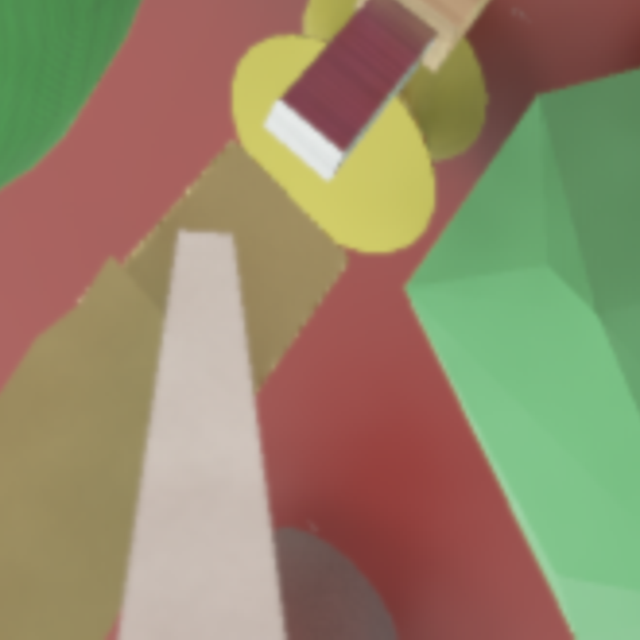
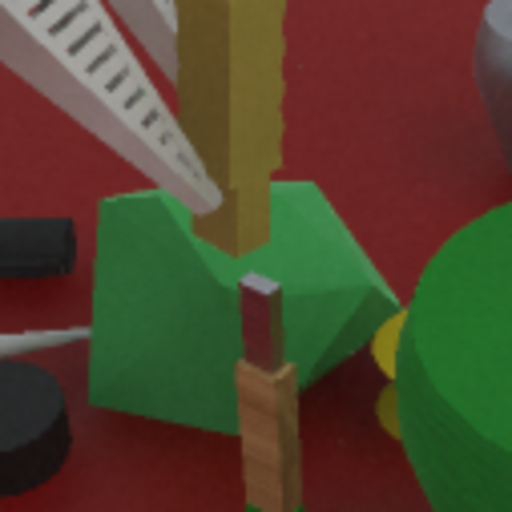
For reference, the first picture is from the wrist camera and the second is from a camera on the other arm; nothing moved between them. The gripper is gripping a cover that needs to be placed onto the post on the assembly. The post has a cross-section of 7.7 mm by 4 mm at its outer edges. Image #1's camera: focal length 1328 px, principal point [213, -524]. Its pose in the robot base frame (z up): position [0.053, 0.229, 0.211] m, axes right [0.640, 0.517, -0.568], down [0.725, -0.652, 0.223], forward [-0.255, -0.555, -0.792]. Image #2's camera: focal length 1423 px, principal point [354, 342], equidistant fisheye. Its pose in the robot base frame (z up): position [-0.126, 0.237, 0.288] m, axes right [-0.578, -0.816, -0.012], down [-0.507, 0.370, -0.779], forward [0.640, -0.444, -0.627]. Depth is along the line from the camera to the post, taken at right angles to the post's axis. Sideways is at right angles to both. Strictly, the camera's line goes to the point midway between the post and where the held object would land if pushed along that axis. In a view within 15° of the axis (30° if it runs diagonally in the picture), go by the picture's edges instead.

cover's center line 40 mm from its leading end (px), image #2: [229, 48]
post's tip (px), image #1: [303, 140]
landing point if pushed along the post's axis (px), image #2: [234, 288]
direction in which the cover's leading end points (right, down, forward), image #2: [-0.04, 0.81, 0.58]
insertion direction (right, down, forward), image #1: [0.57, -0.22, 0.79]
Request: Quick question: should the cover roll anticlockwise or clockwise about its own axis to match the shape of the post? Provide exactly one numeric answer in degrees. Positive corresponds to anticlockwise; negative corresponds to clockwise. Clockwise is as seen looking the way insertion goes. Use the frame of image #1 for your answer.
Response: 8
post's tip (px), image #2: [259, 283]
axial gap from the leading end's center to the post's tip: 12.3 mm
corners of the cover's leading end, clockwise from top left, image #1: [234, 135], [353, 257], [310, 305], [198, 187]
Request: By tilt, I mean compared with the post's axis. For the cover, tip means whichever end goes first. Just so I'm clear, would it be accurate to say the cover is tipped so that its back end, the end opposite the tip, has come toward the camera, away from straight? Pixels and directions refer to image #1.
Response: No
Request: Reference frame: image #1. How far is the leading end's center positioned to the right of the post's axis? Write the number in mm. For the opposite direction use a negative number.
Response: 2.3
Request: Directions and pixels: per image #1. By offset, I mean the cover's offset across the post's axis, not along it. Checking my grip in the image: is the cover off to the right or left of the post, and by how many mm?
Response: Right, 2.3 mm
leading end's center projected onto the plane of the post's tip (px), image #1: [342, 132]
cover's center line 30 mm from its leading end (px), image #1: [28, 529]
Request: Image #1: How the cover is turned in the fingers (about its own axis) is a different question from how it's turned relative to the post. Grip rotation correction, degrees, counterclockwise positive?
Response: +24°
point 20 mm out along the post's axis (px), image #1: [180, 288]
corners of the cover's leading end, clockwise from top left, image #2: [189, 234], [225, 217], [271, 242], [235, 260]
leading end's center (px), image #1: [272, 220]
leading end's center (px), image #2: [230, 238]
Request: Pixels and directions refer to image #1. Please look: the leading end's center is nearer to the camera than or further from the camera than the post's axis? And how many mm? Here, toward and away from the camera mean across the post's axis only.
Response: nearer, 4.7 mm
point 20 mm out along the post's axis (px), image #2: [254, 199]
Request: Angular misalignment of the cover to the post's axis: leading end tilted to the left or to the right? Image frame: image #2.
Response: left
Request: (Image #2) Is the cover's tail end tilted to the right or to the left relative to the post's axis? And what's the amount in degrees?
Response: right, 3 degrees
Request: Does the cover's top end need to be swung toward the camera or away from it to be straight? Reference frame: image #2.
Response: The top end needs to be swung toward the camera.
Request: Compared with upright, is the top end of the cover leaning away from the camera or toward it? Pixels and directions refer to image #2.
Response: away
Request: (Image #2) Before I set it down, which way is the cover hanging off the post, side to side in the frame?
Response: Left
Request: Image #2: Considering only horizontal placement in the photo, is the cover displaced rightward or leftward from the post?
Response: It's displaced leftward.
